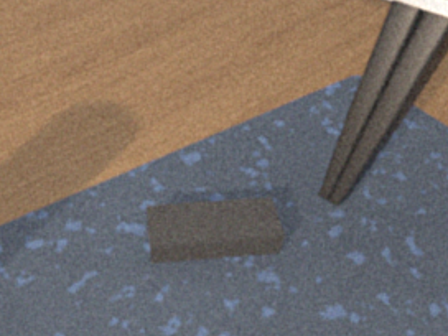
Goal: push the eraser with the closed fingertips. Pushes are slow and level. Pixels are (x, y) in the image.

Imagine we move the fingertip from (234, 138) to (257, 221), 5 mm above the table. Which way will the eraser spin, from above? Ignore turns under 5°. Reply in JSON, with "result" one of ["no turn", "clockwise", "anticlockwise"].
{"result": "clockwise"}
